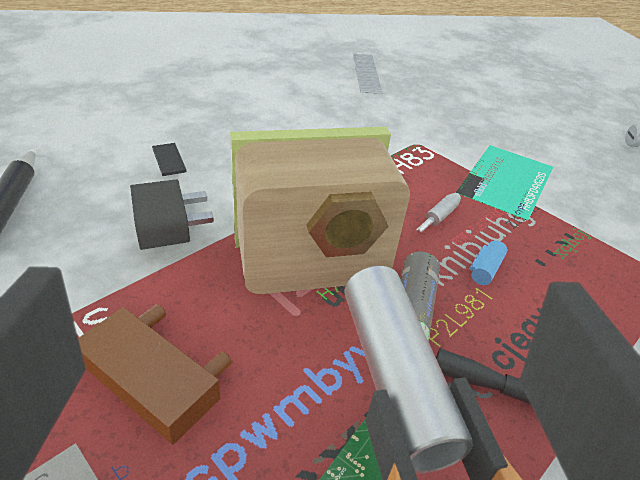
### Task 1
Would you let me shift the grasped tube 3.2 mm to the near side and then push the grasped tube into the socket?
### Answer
Not yet. That move goes the wrong way. Move the grasped tube 3.2 mm to the far side. Then slide it straight in.
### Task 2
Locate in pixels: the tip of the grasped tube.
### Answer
[372, 286]
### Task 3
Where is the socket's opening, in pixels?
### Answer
[349, 229]
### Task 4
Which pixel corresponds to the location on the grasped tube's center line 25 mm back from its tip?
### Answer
[389, 331]
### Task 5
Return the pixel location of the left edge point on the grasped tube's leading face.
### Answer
[345, 296]
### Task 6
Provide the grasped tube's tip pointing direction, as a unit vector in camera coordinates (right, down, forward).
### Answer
[-0.21, -0.66, 0.72]
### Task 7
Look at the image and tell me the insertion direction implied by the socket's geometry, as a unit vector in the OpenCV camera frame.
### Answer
[-0.21, -0.66, 0.72]
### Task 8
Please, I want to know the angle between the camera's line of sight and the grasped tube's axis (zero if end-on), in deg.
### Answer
51 degrees
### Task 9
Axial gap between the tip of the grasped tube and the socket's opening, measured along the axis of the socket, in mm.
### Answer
42.0 mm
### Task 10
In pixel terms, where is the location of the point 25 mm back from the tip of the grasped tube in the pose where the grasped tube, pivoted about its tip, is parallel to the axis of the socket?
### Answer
[389, 331]
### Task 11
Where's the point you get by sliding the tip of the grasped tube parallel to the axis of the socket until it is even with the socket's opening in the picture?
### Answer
[348, 225]
